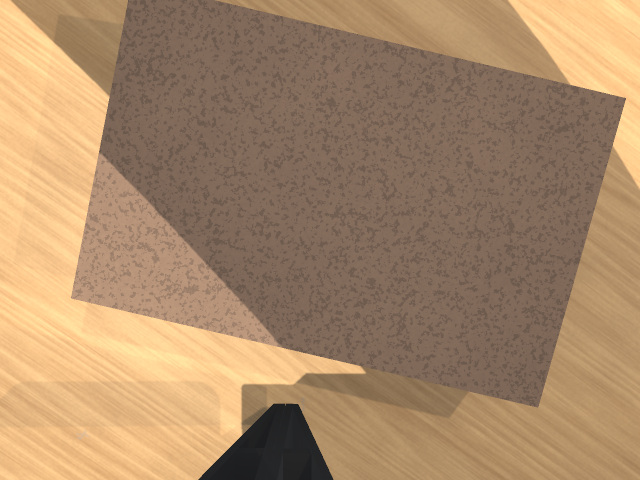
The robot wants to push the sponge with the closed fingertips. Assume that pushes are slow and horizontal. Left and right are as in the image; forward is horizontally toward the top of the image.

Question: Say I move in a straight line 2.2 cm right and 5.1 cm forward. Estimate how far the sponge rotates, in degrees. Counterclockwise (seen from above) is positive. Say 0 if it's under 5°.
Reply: 19
